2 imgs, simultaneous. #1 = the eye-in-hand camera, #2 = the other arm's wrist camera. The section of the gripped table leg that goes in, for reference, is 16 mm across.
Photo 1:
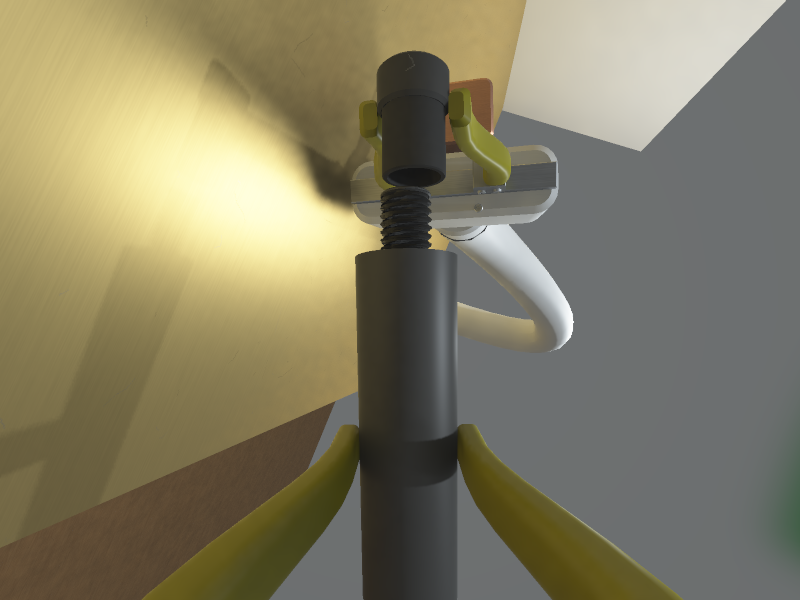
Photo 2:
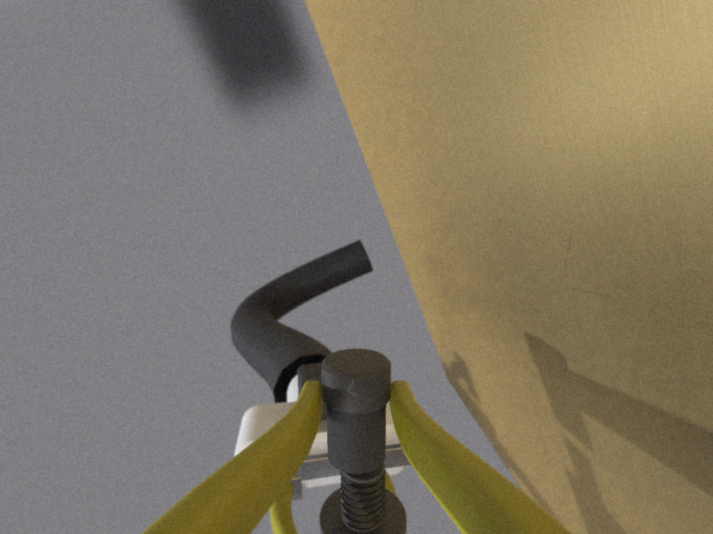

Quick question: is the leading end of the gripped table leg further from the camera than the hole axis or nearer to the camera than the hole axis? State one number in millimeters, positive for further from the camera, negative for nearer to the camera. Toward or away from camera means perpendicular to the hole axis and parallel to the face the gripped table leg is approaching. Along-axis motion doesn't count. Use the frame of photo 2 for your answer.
2.1
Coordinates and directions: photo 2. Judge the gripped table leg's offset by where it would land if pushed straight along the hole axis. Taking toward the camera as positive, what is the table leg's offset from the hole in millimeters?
-2.1 mm
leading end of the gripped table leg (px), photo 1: (405, 193)
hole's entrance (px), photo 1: (414, 178)
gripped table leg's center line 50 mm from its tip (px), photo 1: (407, 358)
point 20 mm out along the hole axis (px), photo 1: (414, 241)
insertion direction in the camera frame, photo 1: [-0.01, -1.00, 0.05]
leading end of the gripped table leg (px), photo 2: (363, 464)
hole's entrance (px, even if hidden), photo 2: (356, 454)
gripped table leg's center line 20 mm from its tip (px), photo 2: (362, 515)
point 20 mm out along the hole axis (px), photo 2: (356, 506)
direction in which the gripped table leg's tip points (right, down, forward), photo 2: [0.00, -0.99, -0.14]
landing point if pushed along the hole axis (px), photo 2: (363, 450)
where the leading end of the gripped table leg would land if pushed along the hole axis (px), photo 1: (405, 176)
